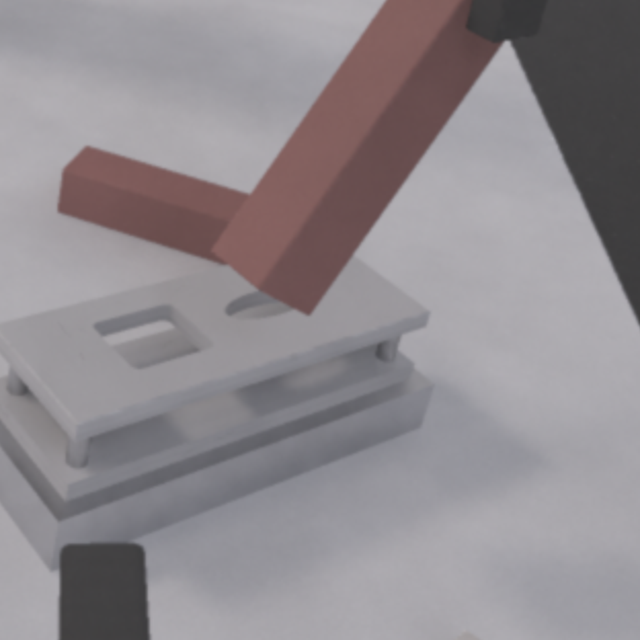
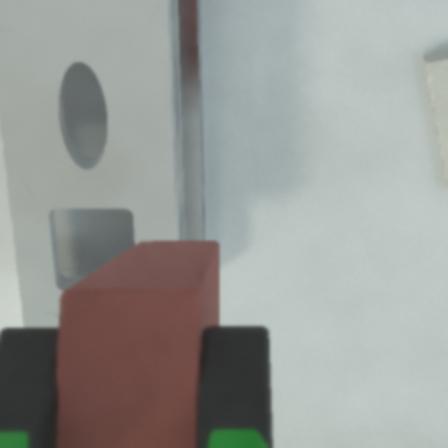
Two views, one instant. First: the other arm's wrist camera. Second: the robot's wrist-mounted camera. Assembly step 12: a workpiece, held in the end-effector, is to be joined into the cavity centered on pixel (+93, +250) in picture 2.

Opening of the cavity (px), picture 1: [153, 335]
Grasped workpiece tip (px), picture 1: [260, 283]
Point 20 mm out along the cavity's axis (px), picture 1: [166, 262]
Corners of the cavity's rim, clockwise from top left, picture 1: [89, 324], [169, 302], [217, 346], [135, 371]
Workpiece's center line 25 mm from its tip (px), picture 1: [327, 188]
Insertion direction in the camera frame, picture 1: [-0.13, 0.88, 0.45]
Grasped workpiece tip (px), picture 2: [178, 294]
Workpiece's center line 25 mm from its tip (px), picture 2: [167, 312]
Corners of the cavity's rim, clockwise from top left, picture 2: [47, 208], [132, 208], [137, 290], [56, 291]
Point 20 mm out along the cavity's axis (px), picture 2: [80, 311]
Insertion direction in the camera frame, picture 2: [-0.02, -0.41, 0.91]
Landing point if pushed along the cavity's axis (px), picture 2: [185, 218]
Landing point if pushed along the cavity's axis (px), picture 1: [238, 378]
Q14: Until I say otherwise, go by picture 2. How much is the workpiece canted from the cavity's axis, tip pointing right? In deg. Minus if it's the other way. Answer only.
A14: +6
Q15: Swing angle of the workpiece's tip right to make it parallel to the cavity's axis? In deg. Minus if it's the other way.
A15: -6
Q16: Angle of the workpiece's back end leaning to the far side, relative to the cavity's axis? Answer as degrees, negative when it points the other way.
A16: -33
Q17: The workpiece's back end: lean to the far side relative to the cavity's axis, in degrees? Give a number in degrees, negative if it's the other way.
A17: -33
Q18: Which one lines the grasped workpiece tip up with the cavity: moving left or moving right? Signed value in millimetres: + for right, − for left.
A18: -19.2
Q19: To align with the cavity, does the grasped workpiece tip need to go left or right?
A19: Left
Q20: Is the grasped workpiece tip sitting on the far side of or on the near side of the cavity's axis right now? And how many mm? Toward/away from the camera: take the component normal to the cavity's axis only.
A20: Near side, 12.3 mm
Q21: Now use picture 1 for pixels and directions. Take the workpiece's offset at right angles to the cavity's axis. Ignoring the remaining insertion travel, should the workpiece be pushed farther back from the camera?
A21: Yes.
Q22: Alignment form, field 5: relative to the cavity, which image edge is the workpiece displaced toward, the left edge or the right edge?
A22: Right edge
